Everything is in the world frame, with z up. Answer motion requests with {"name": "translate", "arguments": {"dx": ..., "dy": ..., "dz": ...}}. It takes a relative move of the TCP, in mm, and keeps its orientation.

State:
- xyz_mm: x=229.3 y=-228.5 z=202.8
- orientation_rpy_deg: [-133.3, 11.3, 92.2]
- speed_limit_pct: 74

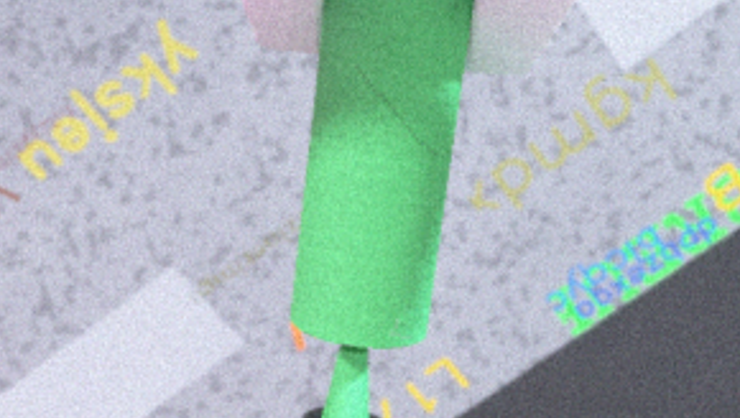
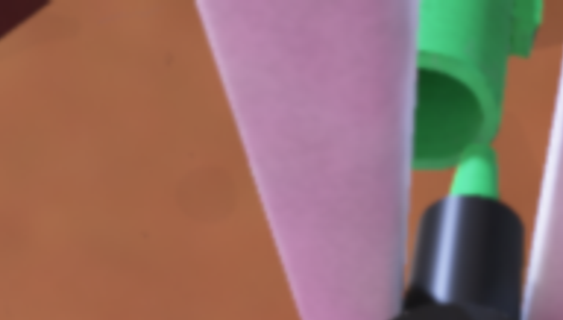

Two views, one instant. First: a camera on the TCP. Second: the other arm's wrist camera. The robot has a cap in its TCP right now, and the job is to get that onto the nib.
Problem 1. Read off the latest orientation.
[-133.3, 11.3, 92.2]
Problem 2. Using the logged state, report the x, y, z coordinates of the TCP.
x=229.3 y=-228.5 z=202.8
